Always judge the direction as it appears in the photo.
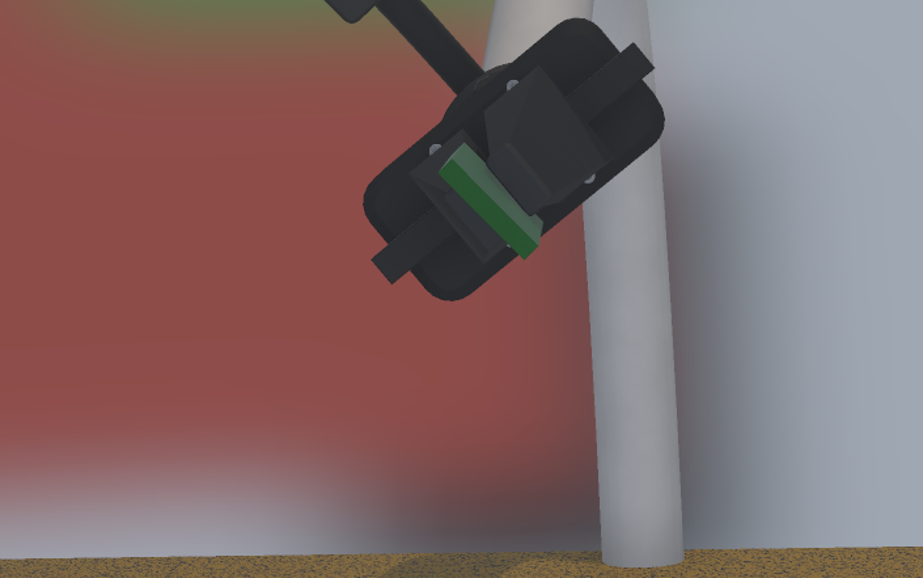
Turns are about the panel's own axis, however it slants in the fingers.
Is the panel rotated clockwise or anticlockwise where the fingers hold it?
Anticlockwise
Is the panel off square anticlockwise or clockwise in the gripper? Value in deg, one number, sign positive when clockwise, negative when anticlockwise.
-5
